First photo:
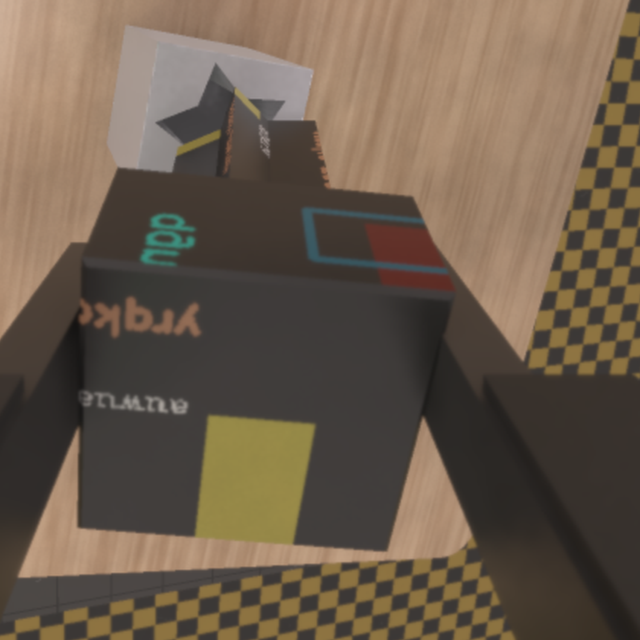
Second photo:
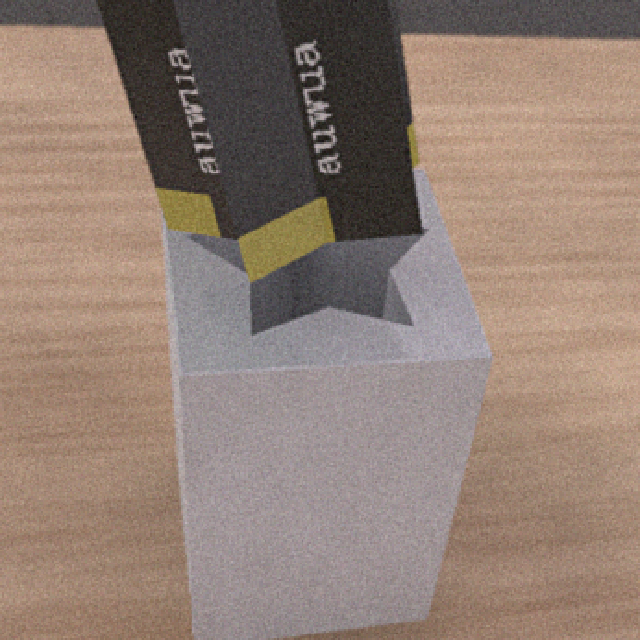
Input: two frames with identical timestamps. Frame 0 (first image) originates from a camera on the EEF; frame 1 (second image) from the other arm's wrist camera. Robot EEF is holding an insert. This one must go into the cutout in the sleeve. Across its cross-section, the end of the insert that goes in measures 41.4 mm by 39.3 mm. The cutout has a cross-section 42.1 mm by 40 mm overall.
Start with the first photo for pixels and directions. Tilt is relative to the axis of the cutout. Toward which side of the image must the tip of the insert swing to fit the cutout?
Left
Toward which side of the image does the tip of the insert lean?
Right
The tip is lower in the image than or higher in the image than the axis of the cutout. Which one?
lower
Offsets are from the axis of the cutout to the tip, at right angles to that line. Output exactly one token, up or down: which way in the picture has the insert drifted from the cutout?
down
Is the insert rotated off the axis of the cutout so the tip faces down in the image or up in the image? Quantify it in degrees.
9 deg up
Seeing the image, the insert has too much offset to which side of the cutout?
The right
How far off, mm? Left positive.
-4.6 mm
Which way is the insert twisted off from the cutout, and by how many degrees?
Counterclockwise, 7°
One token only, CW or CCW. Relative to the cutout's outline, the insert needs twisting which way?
CW
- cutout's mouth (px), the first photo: (224, 132)
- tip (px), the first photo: (250, 154)
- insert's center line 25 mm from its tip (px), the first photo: (250, 190)
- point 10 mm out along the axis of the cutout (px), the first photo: (232, 139)
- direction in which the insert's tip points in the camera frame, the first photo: [0.00, -0.41, 0.91]
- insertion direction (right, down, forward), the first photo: [-0.28, -0.25, 0.93]
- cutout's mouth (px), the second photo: (317, 258)
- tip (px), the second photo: (307, 211)
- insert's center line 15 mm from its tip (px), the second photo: (286, 116)
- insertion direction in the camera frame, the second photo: [-0.15, 0.65, 0.74]
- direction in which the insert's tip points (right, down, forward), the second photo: [0.12, 0.78, 0.61]
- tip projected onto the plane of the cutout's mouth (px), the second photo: (303, 279)
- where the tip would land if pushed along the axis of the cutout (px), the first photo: (238, 144)
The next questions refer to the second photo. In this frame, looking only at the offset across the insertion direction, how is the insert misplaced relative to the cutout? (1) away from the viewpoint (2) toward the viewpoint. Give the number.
2
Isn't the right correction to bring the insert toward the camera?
No
